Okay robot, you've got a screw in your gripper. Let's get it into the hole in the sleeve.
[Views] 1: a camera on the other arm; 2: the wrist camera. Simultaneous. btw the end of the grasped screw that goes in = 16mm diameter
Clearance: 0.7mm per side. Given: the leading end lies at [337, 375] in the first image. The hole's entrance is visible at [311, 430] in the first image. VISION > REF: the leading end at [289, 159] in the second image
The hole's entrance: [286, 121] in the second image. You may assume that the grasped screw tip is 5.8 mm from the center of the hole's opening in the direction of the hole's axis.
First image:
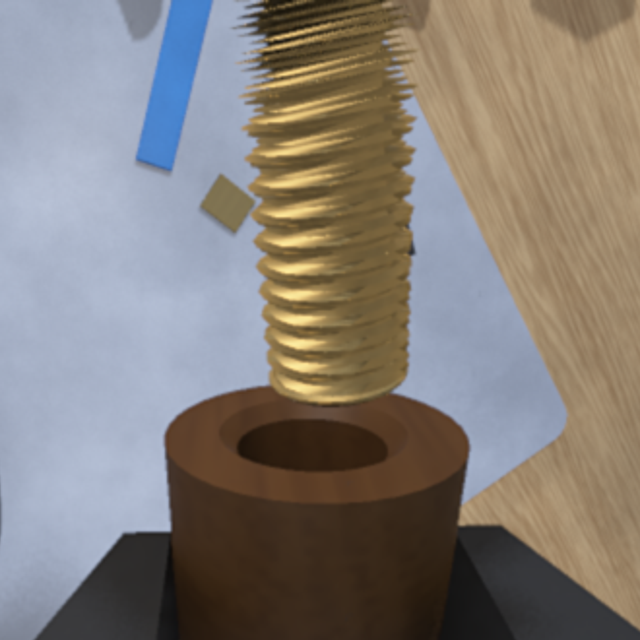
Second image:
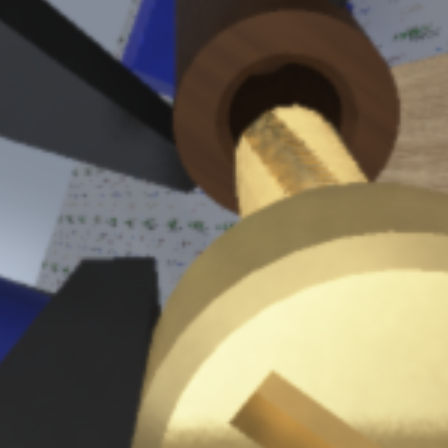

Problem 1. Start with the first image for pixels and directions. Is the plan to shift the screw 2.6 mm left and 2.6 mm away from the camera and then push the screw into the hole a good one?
No. That move goes the wrong way. Swing the screw's tail end 4.9° right and 8.7° away from the camera, pivoting on its leading end. Shift the screw 2.6 mm left and 2.6 mm toward the camera. Then push it straight in.
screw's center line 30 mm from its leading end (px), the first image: [325, 67]
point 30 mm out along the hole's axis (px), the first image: [322, 136]
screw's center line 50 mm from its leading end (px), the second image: [325, 272]
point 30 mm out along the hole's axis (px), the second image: [312, 205]
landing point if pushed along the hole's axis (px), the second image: [285, 144]
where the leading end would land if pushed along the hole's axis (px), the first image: [335, 422]
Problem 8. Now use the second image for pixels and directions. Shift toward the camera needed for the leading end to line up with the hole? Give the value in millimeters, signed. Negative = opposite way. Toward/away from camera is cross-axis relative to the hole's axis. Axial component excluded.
3.6
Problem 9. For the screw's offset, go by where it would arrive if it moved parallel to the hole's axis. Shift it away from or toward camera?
Toward
